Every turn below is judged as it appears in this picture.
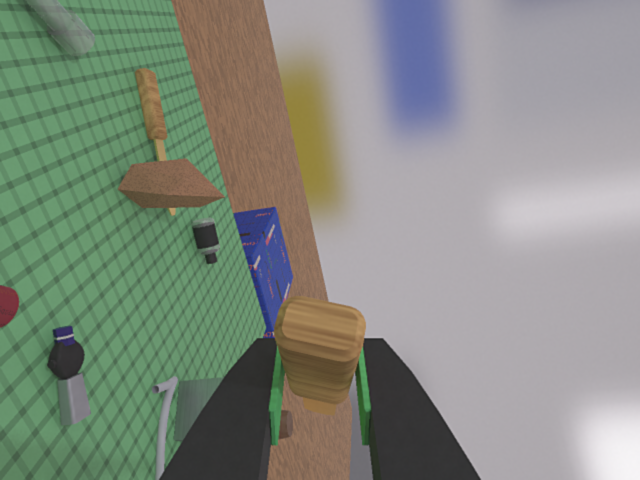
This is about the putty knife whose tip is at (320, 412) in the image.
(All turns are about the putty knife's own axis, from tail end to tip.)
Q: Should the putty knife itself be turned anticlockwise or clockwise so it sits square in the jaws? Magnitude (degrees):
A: Anticlockwise, 13 degrees
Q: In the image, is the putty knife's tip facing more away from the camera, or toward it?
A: Away
